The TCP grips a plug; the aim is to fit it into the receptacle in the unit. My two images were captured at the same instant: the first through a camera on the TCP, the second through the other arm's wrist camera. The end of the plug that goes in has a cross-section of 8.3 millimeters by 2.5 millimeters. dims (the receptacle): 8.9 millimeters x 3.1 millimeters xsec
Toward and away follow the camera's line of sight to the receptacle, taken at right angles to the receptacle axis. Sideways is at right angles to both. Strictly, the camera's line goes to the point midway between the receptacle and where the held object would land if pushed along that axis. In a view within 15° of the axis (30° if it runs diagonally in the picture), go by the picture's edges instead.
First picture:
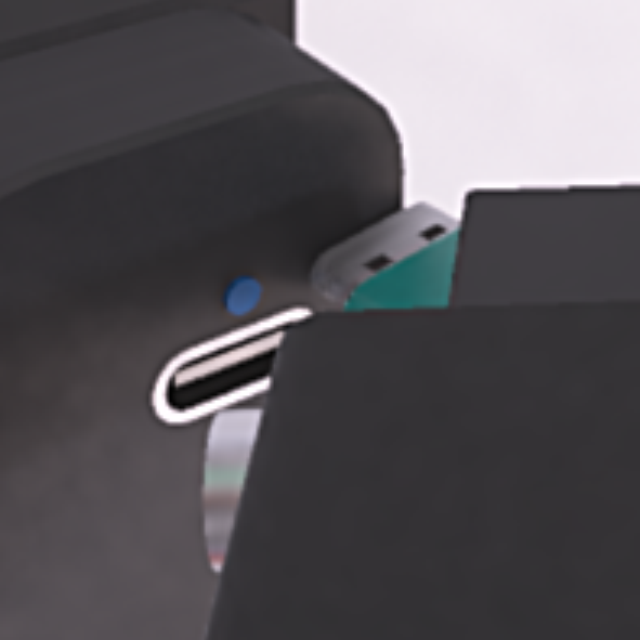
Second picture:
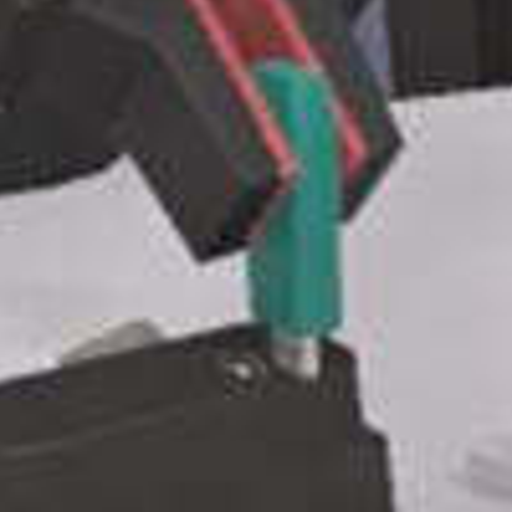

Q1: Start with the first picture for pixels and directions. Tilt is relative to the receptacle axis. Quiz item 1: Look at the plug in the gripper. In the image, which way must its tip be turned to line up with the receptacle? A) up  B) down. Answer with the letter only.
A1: A

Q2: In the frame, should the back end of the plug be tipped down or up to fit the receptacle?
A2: down

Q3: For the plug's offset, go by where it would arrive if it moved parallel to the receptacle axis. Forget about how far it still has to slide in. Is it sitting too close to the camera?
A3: No

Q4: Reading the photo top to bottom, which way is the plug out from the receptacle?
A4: Toward the top

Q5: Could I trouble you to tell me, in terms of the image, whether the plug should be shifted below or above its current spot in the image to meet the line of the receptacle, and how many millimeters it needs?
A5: Below, 9.0 mm

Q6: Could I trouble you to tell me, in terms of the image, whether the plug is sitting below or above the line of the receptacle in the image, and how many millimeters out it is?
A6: Above, 9.0 mm

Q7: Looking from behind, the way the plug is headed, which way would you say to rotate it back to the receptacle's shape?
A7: Clockwise.
